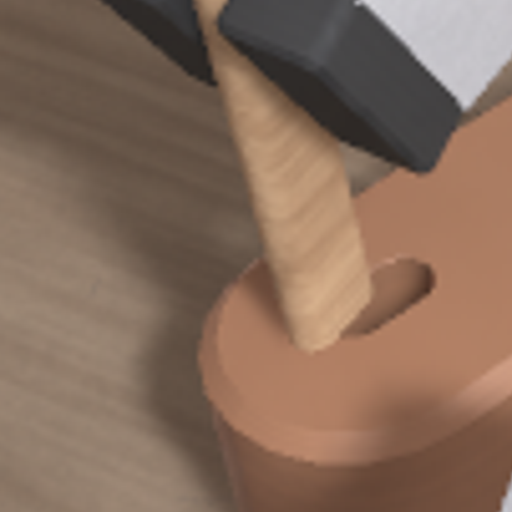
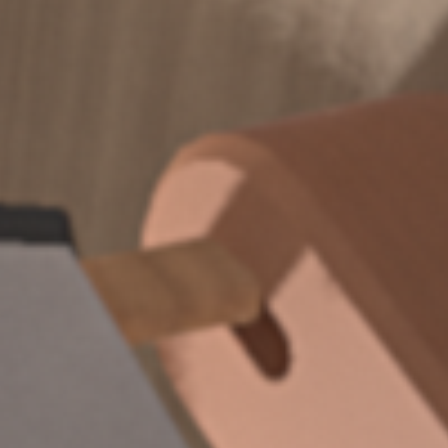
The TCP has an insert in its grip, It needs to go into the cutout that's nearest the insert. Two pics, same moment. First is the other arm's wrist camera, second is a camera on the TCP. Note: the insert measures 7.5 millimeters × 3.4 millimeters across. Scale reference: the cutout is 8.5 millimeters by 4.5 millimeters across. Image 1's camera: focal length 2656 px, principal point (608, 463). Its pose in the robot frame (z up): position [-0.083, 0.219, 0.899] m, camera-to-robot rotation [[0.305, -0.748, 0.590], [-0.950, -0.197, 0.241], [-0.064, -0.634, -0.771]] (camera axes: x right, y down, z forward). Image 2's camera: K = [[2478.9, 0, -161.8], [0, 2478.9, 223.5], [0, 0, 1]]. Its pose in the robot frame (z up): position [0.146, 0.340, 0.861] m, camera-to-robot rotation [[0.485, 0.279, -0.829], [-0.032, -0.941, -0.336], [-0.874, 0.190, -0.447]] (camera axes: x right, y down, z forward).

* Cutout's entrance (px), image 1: (378, 296)
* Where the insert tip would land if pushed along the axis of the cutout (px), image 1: (331, 314)
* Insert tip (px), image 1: (330, 312)
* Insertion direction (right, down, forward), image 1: [0.06, 0.63, 0.77]
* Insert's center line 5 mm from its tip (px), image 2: (163, 291)
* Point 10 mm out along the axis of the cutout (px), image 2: (125, 357)
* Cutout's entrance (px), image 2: (252, 324)
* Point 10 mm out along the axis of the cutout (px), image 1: (358, 191)
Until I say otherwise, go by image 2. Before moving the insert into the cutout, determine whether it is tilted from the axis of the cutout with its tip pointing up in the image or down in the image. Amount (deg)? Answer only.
Down, 2°
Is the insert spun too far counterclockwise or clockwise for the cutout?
Counterclockwise
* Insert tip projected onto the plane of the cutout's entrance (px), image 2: (230, 276)
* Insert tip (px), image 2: (227, 277)
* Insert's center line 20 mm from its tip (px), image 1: (275, 97)
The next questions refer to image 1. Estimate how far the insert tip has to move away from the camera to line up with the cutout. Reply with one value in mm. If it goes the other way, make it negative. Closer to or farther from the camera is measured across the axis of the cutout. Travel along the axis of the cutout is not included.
0.9
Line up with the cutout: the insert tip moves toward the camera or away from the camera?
Away
